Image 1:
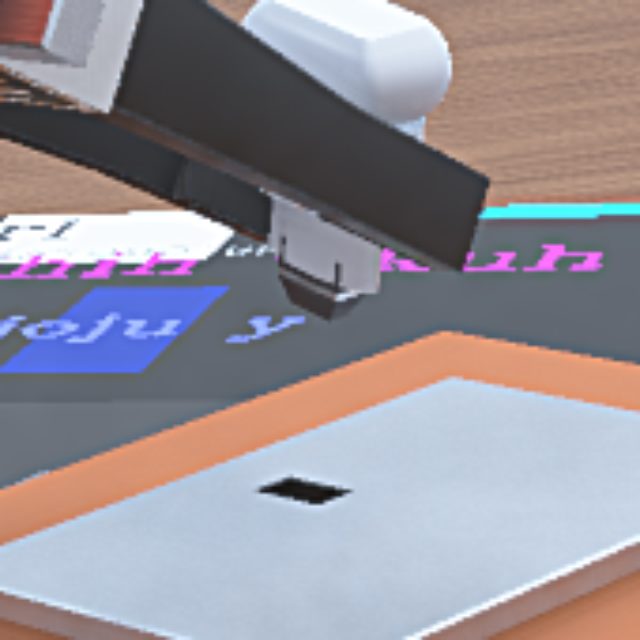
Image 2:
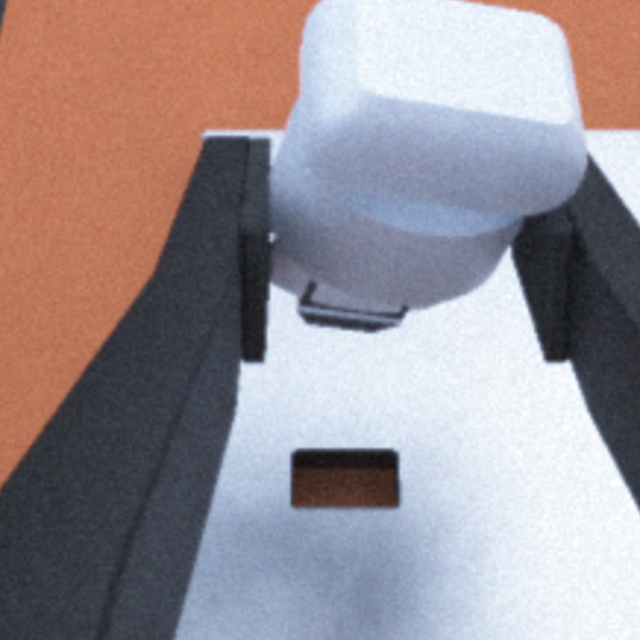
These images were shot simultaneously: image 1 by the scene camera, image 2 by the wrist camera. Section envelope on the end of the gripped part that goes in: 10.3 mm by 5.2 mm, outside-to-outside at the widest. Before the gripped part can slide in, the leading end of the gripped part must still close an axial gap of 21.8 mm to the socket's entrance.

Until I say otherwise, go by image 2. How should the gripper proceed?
Tilt the gripped part's tail end 14° left, pivoting on its leading end. Shift the gripped part 1 mm right and 6 mm toward the camera. Then push it straight in.
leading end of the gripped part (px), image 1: [319, 308]
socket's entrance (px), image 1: [303, 490]
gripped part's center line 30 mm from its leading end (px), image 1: [341, 82]
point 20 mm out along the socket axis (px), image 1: [289, 336]
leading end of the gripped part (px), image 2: [339, 314]
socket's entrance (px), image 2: [345, 478]
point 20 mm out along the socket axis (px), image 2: [349, 382]
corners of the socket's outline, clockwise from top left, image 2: [293, 451], [395, 451], [398, 506], [293, 506]
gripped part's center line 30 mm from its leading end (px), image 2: [428, 124]
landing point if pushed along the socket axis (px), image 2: [336, 422]
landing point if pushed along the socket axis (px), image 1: [333, 476]
